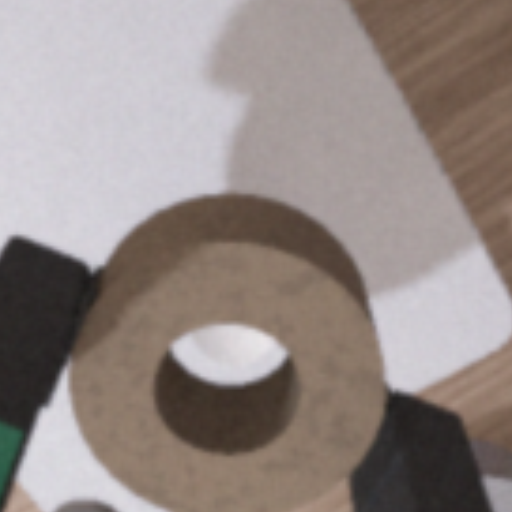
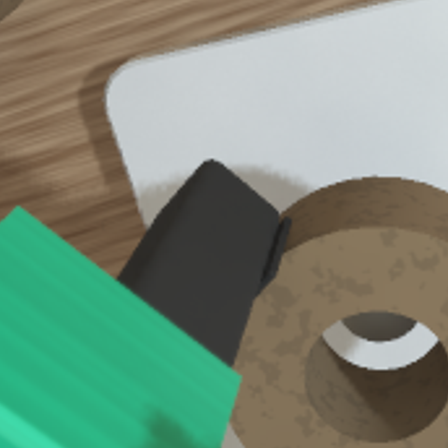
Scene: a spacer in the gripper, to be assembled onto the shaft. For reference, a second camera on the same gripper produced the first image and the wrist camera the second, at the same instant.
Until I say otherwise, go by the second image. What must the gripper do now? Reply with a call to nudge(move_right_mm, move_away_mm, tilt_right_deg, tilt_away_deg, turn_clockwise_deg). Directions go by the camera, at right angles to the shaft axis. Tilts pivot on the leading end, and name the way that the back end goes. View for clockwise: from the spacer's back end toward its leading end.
nudge(-0.3, -0.8, 0, 0, 0)
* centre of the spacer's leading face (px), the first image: (230, 326)
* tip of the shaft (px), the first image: (234, 326)
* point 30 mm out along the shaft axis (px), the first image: (229, 427)
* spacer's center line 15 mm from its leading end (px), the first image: (227, 372)
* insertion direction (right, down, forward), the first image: [0.00, -0.42, 0.91]
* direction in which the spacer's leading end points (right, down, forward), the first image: [0.00, -0.42, 0.91]
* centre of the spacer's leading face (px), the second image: (381, 311)
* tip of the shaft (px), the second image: (379, 302)
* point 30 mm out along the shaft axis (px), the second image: (374, 403)
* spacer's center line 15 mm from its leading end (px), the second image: (379, 358)
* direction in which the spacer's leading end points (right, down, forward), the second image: [0.00, -0.42, 0.91]
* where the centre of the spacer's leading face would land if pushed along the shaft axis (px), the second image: (381, 307)
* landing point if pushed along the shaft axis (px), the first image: (230, 322)
